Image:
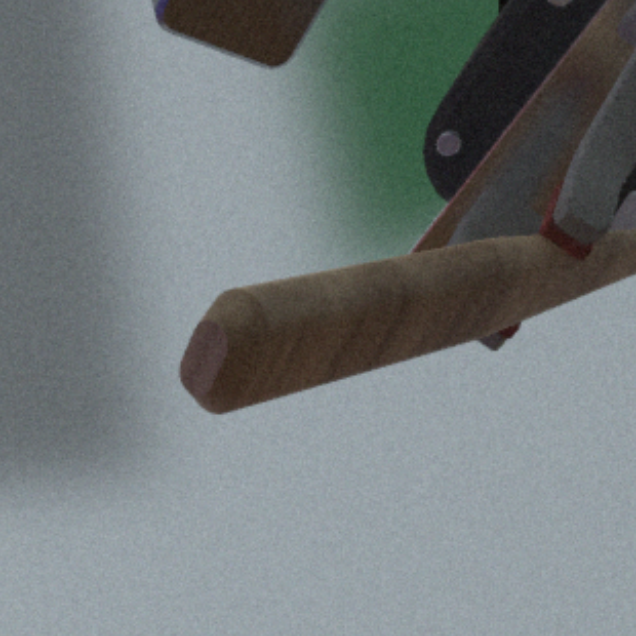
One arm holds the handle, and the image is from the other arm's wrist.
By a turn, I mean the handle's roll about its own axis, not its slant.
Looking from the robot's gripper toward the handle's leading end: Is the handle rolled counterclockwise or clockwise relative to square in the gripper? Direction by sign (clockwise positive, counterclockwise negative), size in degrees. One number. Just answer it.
10
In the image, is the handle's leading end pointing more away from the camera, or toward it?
toward
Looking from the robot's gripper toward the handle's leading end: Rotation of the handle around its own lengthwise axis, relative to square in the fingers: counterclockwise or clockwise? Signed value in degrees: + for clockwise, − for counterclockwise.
10
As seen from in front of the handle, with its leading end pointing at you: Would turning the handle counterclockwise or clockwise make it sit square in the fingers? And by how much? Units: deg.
clockwise, 10°
